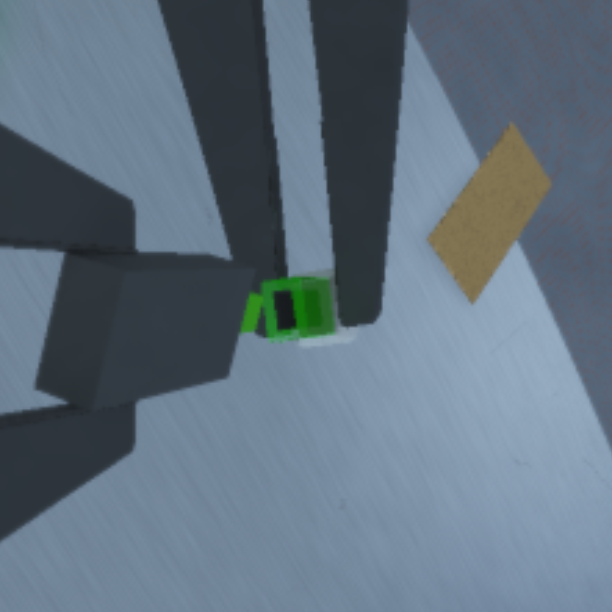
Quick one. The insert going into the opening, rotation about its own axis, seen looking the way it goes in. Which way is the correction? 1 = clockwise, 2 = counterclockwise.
2
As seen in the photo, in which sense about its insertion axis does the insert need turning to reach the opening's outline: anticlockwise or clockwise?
anticlockwise
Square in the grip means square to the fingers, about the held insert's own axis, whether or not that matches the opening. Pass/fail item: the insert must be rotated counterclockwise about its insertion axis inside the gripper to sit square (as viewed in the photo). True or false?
True
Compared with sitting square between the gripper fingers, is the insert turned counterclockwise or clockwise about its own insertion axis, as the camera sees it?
Clockwise
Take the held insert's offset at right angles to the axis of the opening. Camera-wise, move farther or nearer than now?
Nearer
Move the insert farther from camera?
No
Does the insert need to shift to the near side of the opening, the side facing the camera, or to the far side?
near
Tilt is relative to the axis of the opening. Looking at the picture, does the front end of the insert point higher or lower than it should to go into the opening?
higher
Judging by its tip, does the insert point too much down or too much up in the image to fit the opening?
up
